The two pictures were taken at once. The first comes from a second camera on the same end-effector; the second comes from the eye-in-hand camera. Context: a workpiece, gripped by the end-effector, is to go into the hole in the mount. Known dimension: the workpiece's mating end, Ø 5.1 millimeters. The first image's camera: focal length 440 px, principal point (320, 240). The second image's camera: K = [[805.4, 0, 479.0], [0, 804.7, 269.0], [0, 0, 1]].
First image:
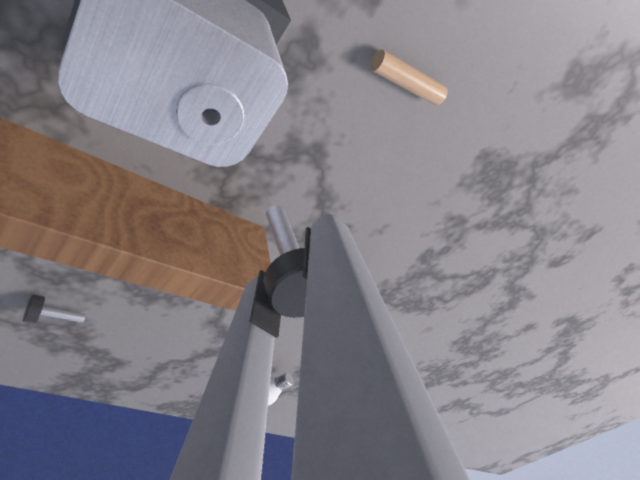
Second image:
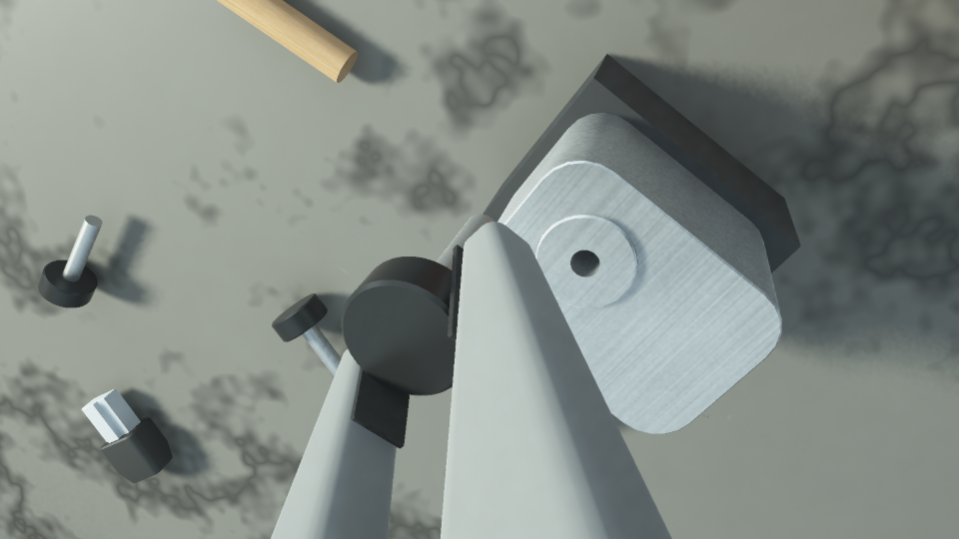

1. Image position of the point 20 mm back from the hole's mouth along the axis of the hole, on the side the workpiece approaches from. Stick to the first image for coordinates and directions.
(214, 159)
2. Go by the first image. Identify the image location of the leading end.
(275, 213)
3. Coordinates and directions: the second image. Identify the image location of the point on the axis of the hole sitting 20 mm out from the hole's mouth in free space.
(571, 312)
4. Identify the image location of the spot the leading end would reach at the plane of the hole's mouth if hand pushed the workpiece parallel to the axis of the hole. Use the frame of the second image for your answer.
(515, 177)
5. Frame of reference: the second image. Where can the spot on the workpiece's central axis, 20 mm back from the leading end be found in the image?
(434, 296)
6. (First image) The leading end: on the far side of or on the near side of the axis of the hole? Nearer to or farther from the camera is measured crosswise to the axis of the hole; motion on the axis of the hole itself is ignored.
far side
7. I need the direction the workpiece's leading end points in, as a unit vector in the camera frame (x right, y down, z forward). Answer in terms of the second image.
[0.31, -0.47, 0.82]
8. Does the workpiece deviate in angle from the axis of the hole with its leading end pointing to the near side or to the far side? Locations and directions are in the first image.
far side
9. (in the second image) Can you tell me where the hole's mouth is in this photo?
(585, 263)
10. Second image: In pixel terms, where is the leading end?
(482, 229)
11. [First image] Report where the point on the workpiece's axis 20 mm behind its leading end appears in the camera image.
(293, 262)
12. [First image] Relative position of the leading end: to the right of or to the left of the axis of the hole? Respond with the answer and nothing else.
right
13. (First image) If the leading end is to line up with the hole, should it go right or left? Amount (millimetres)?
13.3 mm left
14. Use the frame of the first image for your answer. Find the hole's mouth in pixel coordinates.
(211, 117)
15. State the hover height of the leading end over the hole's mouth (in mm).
26.2
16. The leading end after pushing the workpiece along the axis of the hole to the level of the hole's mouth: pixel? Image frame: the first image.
(263, 156)
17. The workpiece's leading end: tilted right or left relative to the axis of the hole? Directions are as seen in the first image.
left
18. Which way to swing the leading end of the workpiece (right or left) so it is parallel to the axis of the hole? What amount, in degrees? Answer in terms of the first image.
5 degrees right
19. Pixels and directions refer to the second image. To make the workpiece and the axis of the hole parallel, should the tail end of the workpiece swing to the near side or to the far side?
near side
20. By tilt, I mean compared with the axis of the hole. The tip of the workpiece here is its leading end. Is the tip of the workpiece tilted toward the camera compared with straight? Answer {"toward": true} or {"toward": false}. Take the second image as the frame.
{"toward": true}
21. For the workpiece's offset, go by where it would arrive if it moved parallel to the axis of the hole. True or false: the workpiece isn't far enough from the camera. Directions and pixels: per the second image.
True
